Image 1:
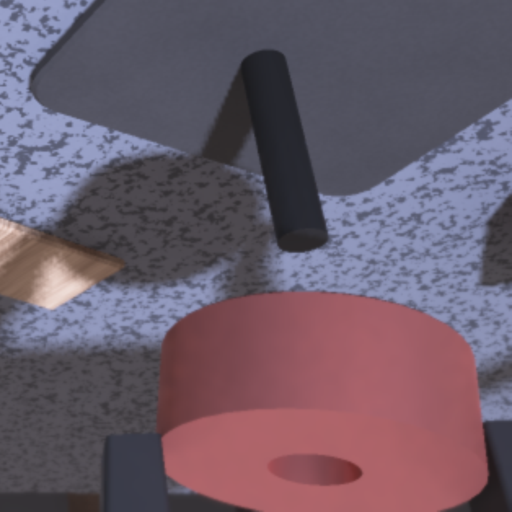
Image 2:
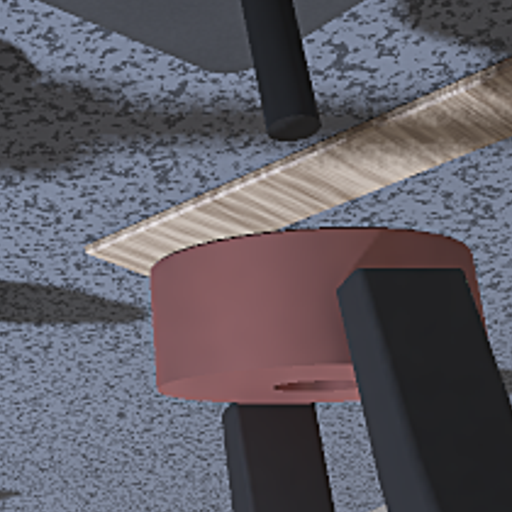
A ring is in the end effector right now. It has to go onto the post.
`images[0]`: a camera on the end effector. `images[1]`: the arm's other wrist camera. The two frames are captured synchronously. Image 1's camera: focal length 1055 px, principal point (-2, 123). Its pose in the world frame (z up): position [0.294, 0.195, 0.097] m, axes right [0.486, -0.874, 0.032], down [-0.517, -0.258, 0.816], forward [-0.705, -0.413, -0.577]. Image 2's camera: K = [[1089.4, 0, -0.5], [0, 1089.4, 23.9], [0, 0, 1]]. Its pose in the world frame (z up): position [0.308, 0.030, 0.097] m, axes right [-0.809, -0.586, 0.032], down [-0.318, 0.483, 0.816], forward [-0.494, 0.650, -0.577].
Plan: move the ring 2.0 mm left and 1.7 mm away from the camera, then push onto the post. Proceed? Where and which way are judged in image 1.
Not yet. That move goes the wrong way. Swing the ring's tail end 10 deg right and 4 deg away from the camera, pivoting on its leading end. Move the ring 2.0 mm right and 1.7 mm away from the camera. Then guide it straight on.

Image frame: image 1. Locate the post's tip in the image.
(302, 240)

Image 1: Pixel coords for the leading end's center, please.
(311, 359)

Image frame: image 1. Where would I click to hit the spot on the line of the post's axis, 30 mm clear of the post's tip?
(356, 476)

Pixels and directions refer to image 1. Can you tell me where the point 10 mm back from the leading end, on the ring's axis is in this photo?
(313, 441)

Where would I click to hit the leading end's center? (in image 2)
(305, 265)

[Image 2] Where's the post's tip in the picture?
(294, 128)

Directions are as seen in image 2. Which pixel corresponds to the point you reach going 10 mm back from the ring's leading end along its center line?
(316, 355)

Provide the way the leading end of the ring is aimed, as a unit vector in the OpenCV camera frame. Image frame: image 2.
[-0.01, -0.91, 0.42]

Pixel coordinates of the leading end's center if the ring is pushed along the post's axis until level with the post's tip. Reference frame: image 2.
(279, 138)

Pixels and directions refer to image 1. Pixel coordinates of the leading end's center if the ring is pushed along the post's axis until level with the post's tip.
(285, 237)

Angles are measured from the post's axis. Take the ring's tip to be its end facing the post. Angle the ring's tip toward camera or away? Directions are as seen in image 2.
away

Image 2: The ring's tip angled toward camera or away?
toward
